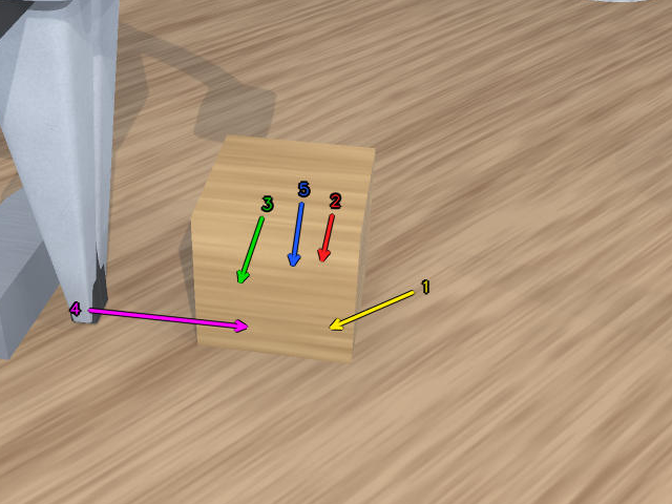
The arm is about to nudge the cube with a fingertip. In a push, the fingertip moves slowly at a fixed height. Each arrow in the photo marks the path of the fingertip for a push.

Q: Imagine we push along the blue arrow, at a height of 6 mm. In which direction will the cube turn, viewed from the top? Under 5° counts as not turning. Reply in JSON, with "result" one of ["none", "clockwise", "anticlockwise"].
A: {"result": "none"}
